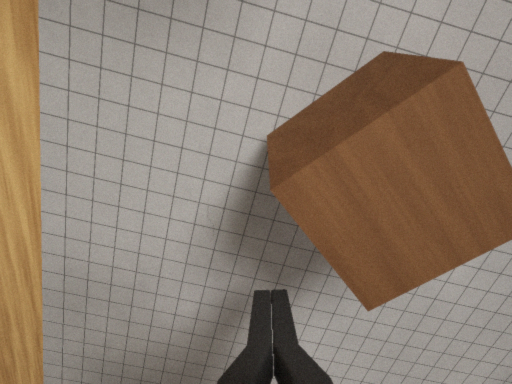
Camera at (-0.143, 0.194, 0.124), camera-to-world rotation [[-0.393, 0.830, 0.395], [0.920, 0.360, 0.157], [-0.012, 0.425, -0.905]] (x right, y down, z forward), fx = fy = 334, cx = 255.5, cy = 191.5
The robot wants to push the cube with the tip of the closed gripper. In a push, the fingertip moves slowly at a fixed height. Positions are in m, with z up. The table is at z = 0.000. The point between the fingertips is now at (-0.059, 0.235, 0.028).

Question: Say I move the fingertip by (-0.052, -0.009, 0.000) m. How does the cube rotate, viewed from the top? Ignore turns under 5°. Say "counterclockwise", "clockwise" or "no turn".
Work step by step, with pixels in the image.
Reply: The push goes from (271, 306) to (313, 181).
In the image, it goes mostly up.
The center of mass is at (376, 172). Projected to the push's height, it's at (379, 176).
The push's line passes left of the center of mass.
Pushing up, left of the center of mass, turns it clockwise.
Answer: clockwise

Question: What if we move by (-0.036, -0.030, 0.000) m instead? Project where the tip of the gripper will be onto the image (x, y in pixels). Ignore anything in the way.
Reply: (233, 201)

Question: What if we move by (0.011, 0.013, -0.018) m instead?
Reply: (286, 304)

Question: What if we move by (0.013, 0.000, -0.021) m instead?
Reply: (258, 292)

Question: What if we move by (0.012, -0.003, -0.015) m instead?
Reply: (252, 299)
